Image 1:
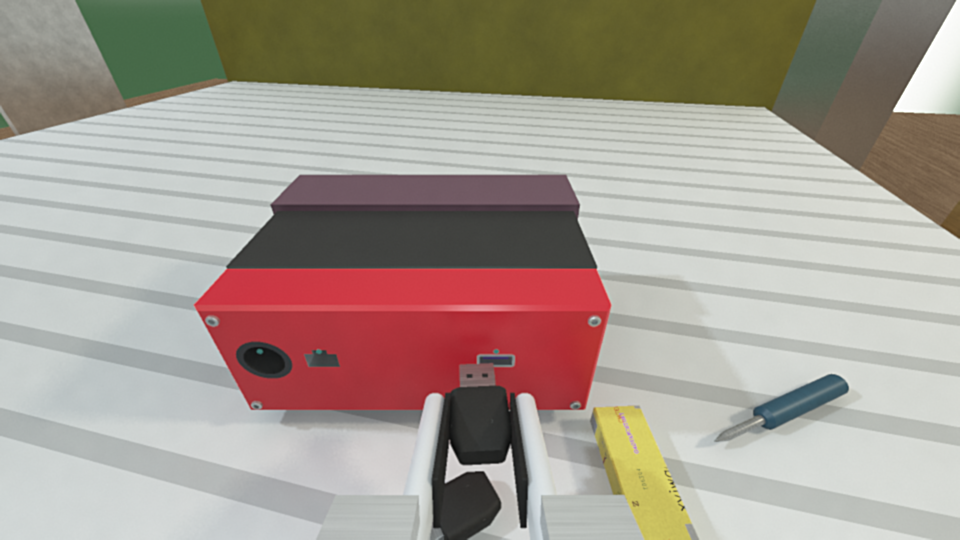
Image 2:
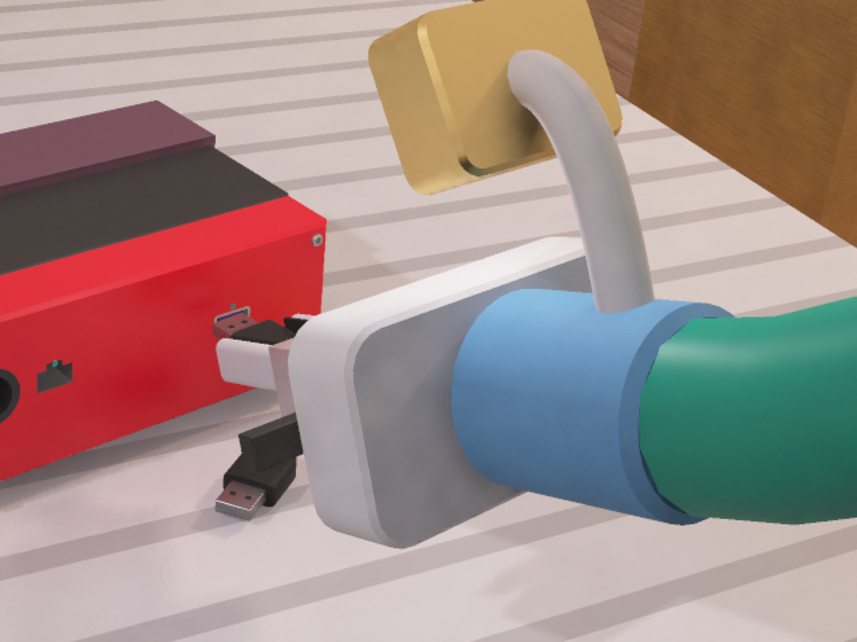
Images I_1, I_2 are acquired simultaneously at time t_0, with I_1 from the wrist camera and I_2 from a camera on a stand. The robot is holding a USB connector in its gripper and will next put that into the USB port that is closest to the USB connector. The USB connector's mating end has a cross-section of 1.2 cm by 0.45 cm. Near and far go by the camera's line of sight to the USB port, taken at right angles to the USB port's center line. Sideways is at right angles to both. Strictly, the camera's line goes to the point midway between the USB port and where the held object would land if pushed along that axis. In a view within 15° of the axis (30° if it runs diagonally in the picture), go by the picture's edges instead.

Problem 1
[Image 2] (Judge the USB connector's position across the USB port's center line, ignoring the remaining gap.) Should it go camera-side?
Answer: No.
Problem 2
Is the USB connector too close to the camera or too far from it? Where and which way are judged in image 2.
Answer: Too close
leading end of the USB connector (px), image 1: (476, 367)
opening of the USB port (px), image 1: (495, 360)
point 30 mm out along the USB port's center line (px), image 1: (498, 433)
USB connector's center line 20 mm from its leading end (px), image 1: (479, 415)
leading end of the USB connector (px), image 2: (226, 323)
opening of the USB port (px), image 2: (232, 319)
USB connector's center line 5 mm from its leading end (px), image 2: (236, 329)
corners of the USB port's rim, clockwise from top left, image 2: (216, 318), (247, 308), (247, 321), (216, 331)
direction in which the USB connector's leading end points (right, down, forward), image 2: [-0.70, -0.38, 0.60]
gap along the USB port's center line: 7.1 mm
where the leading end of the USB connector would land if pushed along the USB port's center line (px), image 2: (214, 314)
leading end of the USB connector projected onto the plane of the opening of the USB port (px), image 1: (476, 352)
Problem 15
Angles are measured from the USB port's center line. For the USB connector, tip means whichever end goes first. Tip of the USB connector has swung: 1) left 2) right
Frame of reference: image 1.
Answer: 1
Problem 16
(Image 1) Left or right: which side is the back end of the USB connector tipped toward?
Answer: Right
